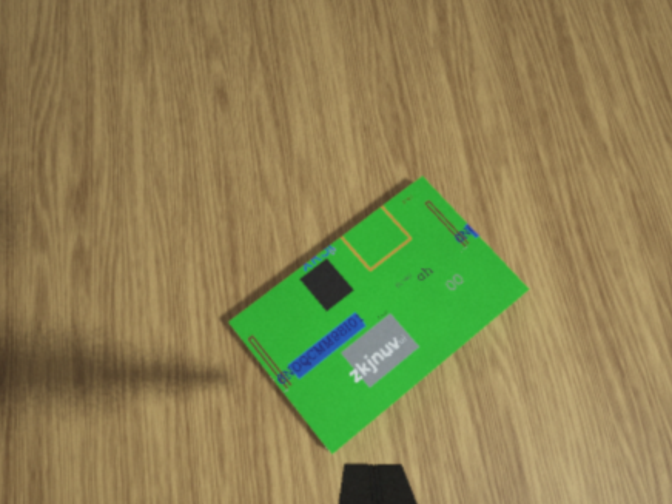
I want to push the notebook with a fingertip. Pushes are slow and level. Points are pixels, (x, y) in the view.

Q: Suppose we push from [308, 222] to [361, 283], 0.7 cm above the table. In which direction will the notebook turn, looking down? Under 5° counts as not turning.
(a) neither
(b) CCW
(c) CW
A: a
